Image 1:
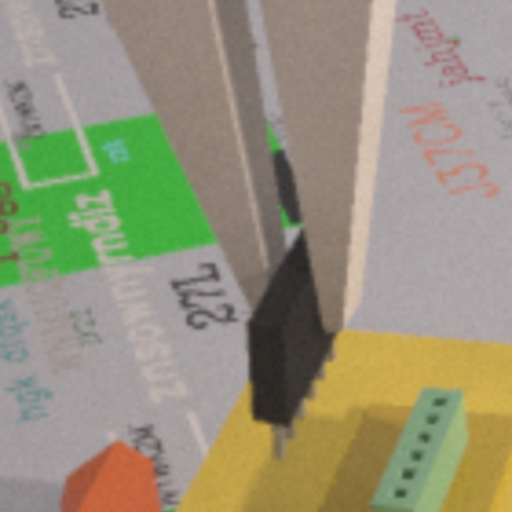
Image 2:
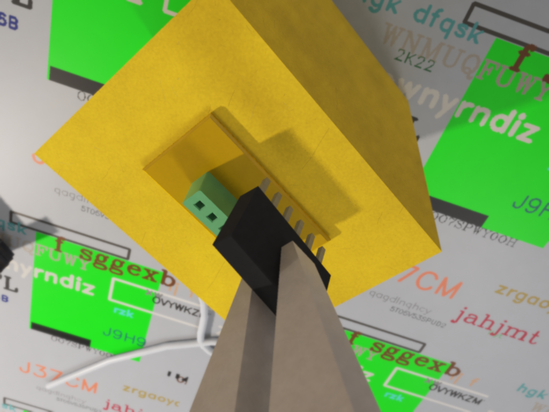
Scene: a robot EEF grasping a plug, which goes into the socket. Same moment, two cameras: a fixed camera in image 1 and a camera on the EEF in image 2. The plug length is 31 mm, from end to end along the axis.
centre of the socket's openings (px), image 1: (419, 445)
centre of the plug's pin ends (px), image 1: (305, 406)
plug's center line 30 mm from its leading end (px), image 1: (299, 268)
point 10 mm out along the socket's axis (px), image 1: (414, 397)
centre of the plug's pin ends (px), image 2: (295, 215)
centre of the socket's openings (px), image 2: (230, 234)
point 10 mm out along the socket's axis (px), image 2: (223, 256)
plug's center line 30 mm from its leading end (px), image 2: (265, 288)
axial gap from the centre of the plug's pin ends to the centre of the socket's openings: 2.4 mm
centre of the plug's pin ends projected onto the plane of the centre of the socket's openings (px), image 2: (295, 210)
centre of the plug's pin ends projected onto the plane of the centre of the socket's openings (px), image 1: (306, 417)
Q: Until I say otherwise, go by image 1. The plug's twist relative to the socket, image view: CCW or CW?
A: CW
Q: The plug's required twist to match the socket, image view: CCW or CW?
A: CCW
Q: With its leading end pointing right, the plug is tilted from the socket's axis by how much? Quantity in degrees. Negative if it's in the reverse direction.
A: -4
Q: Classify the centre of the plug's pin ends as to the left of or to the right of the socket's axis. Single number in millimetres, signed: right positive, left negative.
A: -17.8
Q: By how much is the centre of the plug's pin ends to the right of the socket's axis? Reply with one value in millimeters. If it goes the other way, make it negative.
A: -17.8
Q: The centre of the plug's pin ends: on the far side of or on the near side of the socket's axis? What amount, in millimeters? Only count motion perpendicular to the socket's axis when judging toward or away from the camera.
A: far side, 11.5 mm
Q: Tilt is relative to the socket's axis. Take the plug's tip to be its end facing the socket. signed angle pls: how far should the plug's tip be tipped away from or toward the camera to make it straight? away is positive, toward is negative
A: -7°
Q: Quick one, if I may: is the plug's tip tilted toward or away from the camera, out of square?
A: Away
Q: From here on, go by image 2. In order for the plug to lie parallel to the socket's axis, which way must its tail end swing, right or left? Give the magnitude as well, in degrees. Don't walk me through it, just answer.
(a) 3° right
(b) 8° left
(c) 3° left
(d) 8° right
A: d
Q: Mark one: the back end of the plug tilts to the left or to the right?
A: left
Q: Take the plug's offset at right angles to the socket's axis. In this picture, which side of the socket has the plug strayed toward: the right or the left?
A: It has strayed toward the right.
